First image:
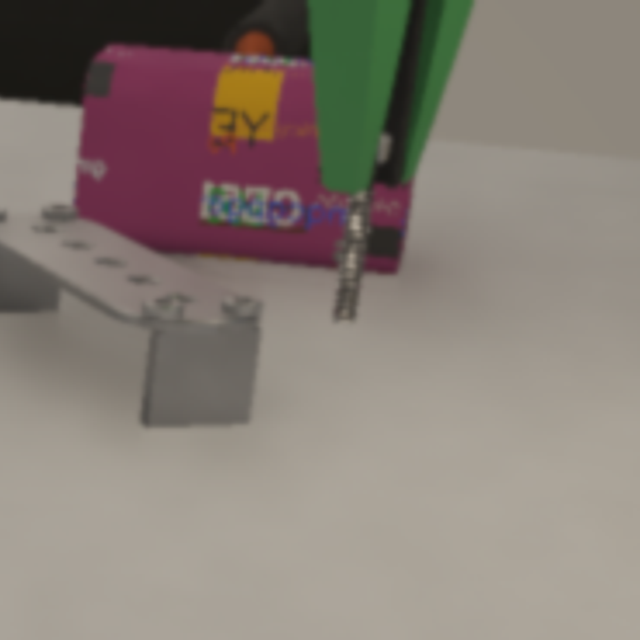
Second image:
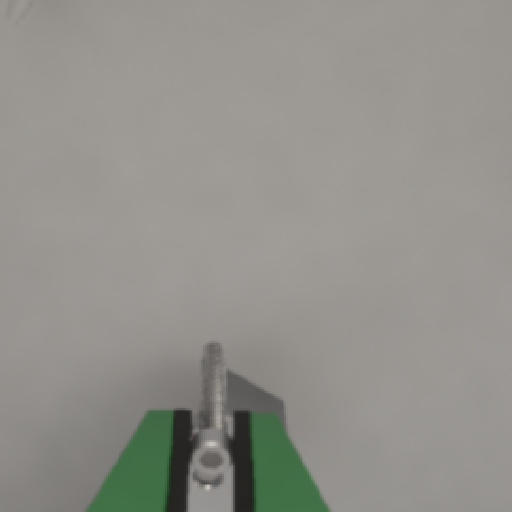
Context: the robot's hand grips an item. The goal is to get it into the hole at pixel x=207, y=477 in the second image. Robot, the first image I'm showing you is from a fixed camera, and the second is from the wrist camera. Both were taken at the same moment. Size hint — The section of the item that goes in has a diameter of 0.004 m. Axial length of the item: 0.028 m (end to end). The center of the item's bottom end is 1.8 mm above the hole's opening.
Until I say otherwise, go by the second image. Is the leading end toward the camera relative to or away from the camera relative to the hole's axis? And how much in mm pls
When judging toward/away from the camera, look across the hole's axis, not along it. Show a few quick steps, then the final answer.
The second image: leading end at [213, 351], hole at [207, 477]
The first image: leading end at [343, 321], hole at [180, 298]
Let g be the gap along the axis, d the offset away from the second image's camera, and s the offset to the right in the second image
s ≈ 0.8 mm
In the second image it looks -21.0 mm out along the axis: 0.65 g + 0.76 d = -21.0
In the first image it looks -1.5 mm out along the axis: 0.98 g + 0.11 d - 0.19 s = -1.5
Solving: g = 1.9 mm, d = -29.3 mm
Final answer: toward, 29.3 mm

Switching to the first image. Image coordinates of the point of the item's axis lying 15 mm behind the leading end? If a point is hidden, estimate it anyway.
[357, 223]

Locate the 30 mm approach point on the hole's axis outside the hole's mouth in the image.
[203, 107]

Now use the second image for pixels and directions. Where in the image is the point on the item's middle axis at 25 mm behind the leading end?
[211, 446]

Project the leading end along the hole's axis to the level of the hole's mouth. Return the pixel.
[213, 345]

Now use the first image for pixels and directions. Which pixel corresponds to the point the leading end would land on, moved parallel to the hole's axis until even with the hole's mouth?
[341, 333]
